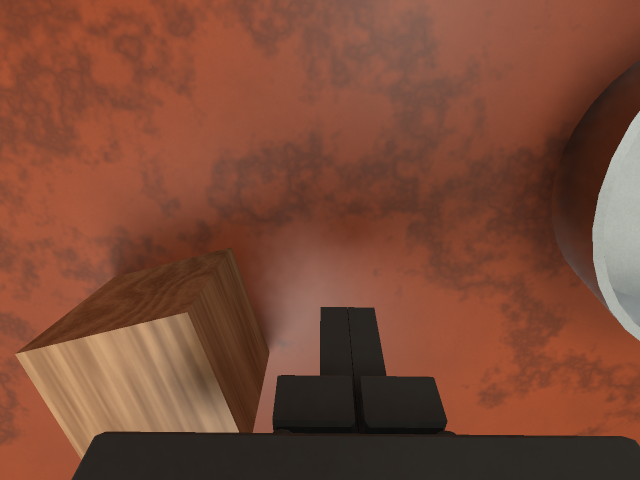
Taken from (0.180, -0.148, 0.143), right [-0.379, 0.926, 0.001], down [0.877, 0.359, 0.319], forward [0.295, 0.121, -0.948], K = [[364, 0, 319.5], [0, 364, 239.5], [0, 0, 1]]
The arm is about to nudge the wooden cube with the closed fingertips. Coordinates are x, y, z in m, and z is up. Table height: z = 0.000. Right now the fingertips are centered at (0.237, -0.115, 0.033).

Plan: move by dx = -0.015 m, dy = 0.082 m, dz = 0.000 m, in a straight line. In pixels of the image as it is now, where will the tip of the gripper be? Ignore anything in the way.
(571, 359)

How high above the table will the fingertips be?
0.033 m

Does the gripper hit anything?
No

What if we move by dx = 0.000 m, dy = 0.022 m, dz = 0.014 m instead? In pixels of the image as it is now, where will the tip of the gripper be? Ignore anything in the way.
(414, 364)

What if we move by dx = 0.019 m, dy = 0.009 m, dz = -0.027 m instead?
(344, 327)

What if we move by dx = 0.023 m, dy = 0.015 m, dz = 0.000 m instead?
(359, 382)
